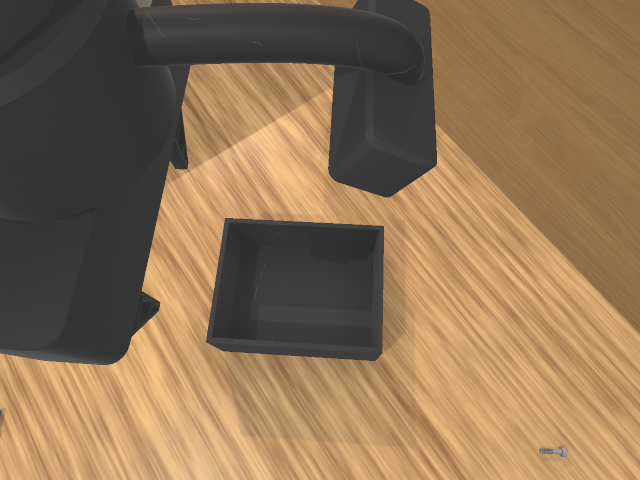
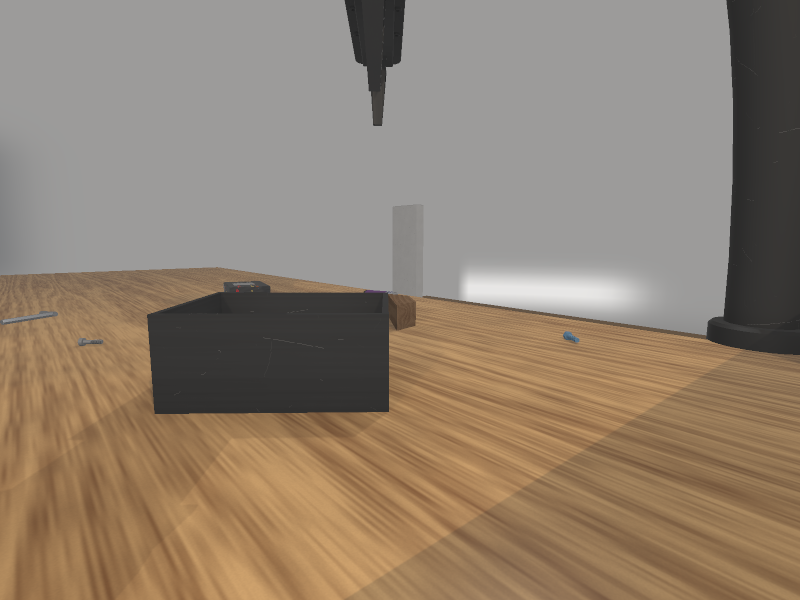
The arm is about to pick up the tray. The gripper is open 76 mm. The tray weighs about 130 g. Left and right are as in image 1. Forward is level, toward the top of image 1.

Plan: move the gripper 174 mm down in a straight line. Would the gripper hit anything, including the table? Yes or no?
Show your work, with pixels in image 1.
Path of the gripper's tip: (168, 231) to (235, 304)
Height above the table: 188 mm to 13 mm
After 130 mm, a finger hits the tray at (220, 341).
Answer: Yes
